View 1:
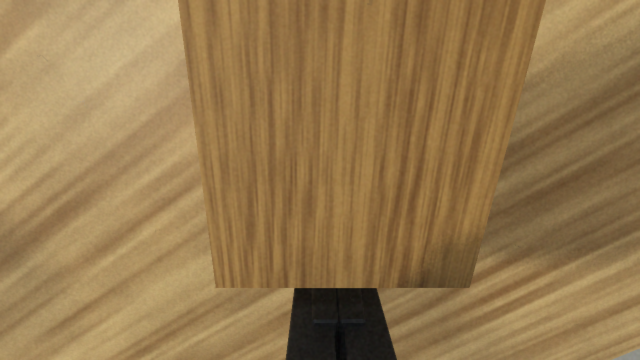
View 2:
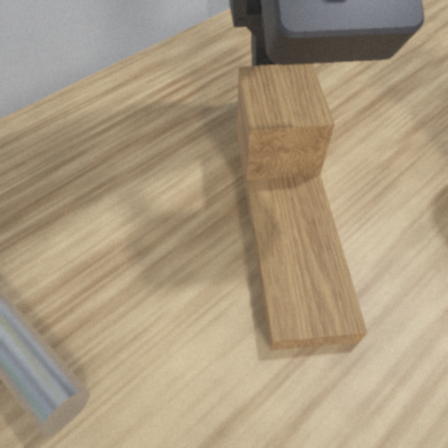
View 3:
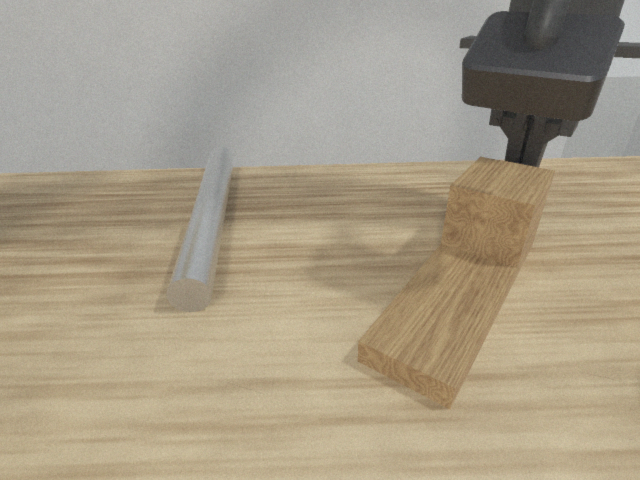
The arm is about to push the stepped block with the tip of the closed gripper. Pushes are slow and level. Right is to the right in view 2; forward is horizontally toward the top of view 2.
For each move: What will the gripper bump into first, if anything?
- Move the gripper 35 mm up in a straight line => Nothing
